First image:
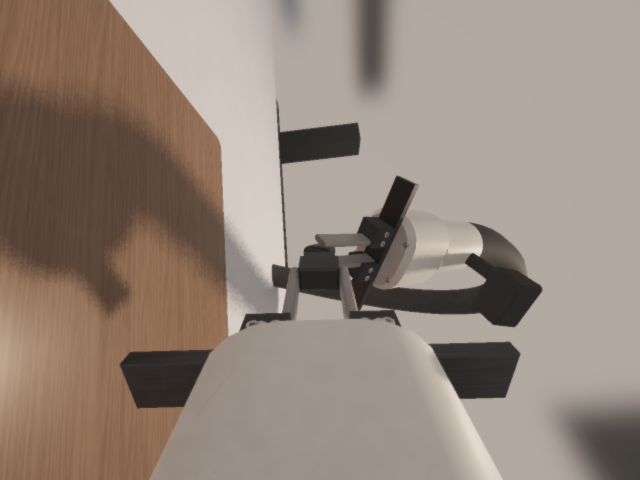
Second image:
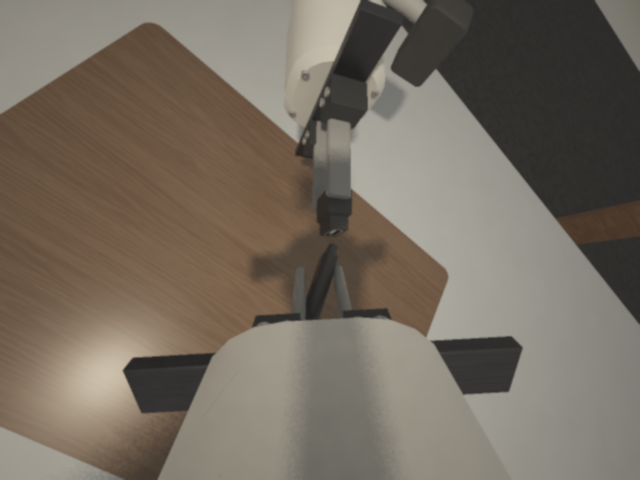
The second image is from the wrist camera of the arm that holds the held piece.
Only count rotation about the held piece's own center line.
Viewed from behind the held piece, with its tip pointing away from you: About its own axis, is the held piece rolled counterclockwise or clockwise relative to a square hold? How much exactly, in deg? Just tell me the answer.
14° clockwise
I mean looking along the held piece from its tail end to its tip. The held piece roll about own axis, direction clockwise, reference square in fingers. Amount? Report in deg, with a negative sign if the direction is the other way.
14
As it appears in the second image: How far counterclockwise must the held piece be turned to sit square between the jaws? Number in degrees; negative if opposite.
14
